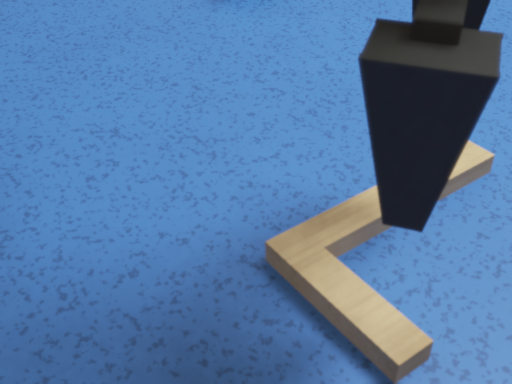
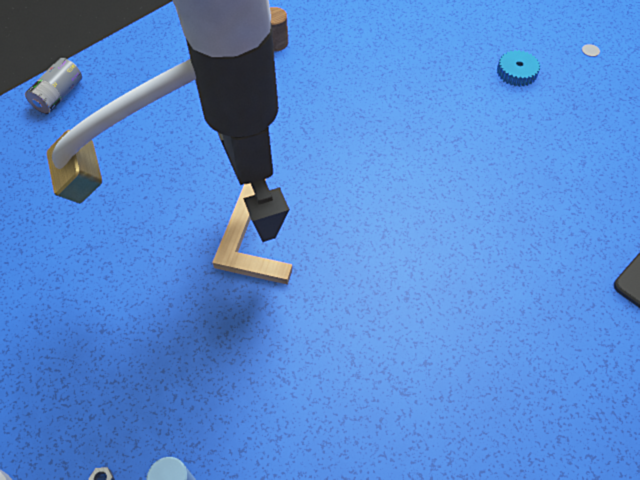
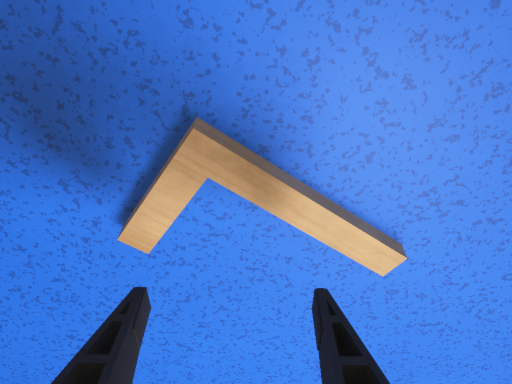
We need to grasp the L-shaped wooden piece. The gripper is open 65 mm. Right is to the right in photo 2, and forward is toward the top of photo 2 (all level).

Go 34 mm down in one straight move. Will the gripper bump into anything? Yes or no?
No
